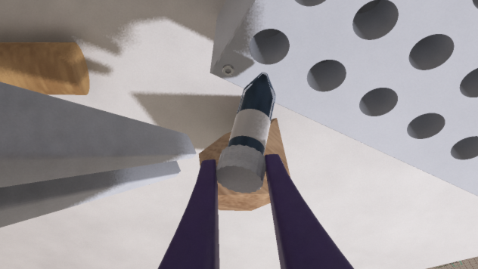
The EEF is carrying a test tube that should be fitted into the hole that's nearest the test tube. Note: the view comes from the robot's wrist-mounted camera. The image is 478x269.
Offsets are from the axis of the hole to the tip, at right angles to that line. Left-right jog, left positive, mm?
-2.5 mm

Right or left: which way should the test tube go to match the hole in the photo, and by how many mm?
Right, 2.5 mm

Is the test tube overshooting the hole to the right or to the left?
left

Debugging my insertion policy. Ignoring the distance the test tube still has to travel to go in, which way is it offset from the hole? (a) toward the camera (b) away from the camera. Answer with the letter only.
b

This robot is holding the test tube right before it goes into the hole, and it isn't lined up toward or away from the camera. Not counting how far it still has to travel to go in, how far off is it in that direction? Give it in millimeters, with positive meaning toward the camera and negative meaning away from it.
-6.7 mm

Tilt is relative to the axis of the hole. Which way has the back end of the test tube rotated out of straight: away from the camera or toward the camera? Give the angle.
Away from the camera, 7°

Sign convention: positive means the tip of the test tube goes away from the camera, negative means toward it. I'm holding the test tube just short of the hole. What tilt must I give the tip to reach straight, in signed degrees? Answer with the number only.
7

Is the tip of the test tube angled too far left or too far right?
Too far right
